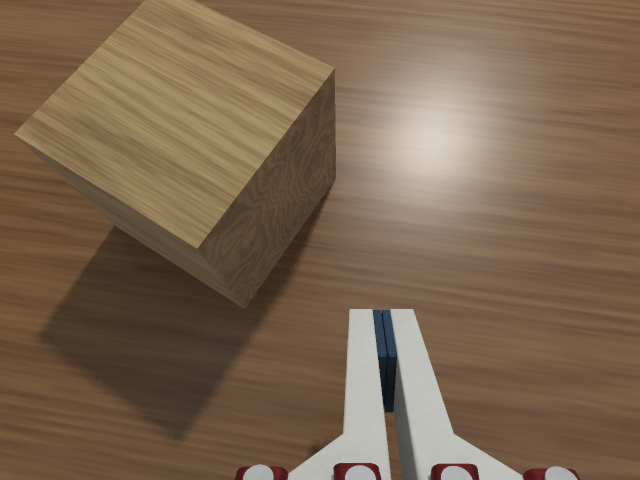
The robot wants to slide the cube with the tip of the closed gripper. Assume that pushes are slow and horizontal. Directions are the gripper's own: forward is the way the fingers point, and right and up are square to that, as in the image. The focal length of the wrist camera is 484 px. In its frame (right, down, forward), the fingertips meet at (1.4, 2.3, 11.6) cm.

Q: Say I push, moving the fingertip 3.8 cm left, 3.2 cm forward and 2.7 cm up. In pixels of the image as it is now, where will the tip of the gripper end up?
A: (234, 183)

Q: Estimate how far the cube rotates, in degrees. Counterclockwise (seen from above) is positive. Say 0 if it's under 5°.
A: 0
